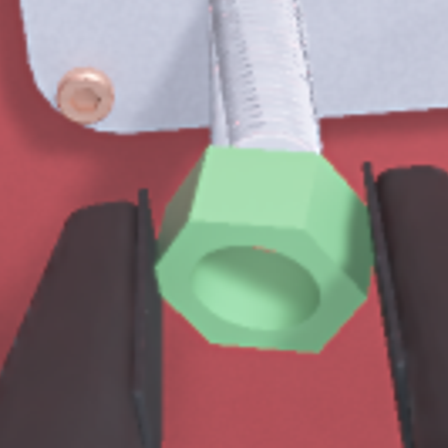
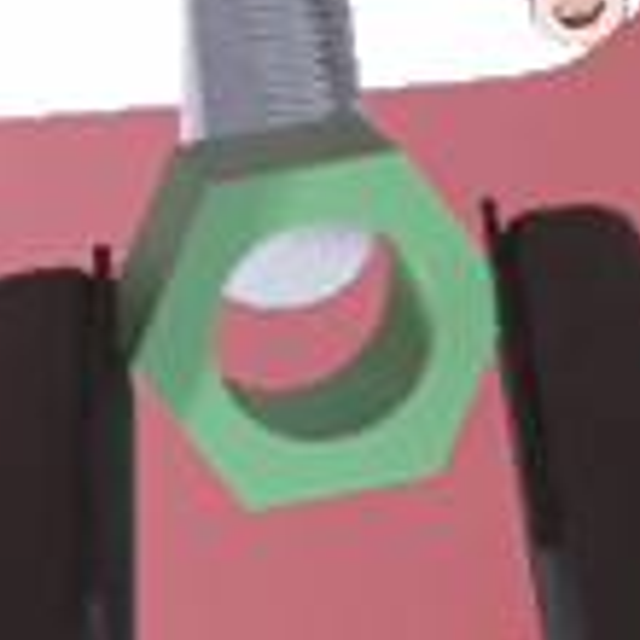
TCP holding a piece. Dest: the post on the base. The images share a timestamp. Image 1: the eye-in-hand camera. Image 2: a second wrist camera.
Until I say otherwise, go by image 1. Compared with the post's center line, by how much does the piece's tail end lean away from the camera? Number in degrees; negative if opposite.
16

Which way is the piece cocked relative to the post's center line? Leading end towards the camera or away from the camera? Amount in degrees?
towards, 16°

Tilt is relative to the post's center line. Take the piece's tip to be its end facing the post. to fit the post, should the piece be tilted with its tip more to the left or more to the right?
left

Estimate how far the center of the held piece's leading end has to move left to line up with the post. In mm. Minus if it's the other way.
0
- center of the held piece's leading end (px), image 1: [272, 211]
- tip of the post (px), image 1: [269, 182]
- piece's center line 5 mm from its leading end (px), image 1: [262, 256]
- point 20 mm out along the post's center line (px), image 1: [280, 314]
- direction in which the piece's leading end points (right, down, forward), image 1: [0.20, -0.72, 0.66]
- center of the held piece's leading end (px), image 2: [282, 283]
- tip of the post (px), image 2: [280, 230]
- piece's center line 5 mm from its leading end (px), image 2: [307, 311]
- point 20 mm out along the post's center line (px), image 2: [295, 466]
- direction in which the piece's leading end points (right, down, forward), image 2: [-0.21, -0.23, 0.95]
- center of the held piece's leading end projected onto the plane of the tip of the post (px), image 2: [278, 231]
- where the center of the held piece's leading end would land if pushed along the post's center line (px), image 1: [270, 181]
